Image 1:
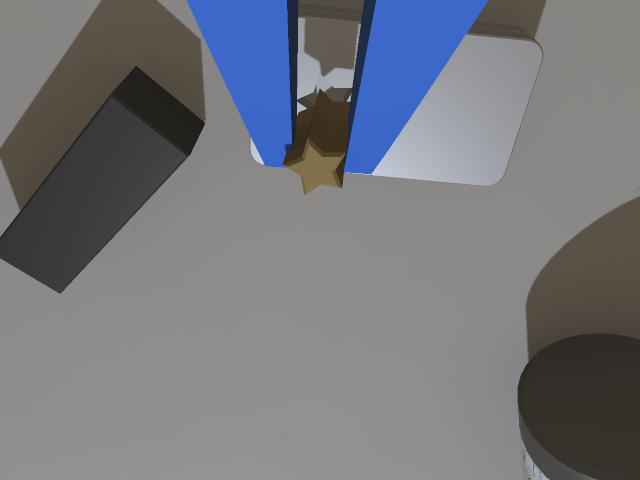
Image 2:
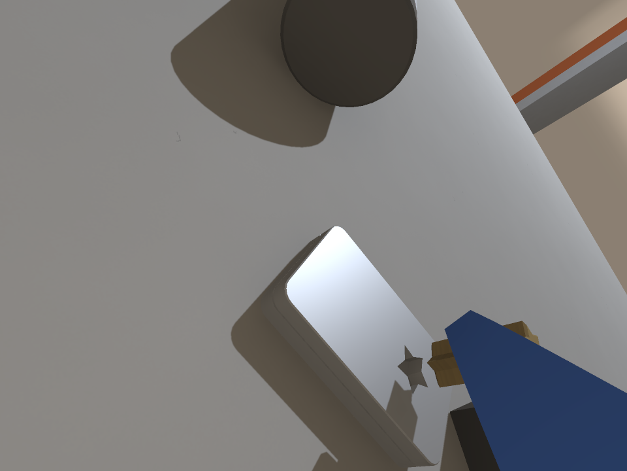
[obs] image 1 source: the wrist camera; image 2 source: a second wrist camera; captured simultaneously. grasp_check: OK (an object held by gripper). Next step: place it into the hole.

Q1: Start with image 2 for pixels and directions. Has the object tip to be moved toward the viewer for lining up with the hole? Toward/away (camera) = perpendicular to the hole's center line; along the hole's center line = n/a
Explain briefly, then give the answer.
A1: Image 2: leading end at (437, 365), hole at (413, 369)
Image 1: leading end at (326, 114), hole at (326, 103)
Let g be the gap along the axis, d the offset away from image 2's camera, and s the offset downward in image 2
s ≈ 0.7 mm
In image 2 it looks 7.8 mm out along the axis: 0.83 g + 0.55 d = 7.8
In image 1 it looks 0.1 mm across the axis (right is positive): -0.66 d - 0.75 s = 0.1
Solving: g = 10.0 mm, d = -0.9 mm
So: no
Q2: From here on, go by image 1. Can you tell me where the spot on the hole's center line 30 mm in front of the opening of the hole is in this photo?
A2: (324, 154)
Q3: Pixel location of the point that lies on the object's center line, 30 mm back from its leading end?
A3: (316, 168)
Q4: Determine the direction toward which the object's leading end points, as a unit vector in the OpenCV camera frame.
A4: [0.08, -0.57, 0.82]
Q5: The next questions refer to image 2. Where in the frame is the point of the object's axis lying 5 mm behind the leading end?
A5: (451, 363)
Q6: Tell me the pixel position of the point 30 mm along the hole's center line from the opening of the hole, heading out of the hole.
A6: (496, 347)
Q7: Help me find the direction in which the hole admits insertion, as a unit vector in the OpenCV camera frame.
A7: [-0.66, 0.43, 0.61]
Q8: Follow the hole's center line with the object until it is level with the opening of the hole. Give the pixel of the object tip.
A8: (412, 372)
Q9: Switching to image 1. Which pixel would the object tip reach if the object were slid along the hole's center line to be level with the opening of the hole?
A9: (327, 99)
